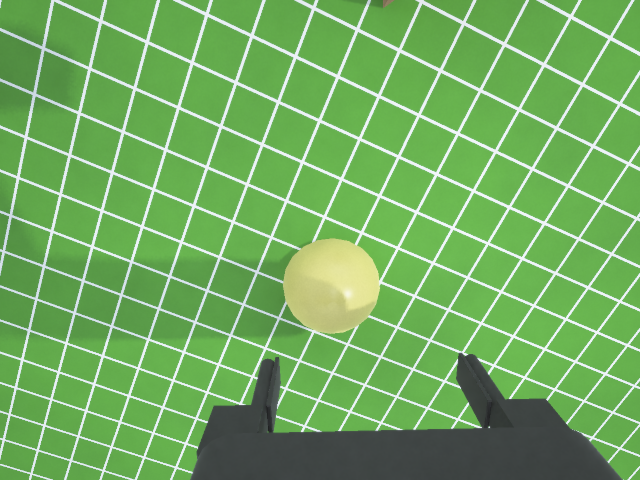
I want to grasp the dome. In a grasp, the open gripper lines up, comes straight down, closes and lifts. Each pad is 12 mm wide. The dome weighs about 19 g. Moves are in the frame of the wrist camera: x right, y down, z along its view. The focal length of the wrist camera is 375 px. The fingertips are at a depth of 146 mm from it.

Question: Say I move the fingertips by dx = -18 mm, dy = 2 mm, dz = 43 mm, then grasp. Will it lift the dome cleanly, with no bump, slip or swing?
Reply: No

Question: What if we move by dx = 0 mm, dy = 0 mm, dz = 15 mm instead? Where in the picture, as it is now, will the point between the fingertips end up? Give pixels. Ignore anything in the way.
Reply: [364, 355]

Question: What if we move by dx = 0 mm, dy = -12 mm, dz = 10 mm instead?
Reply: [364, 329]
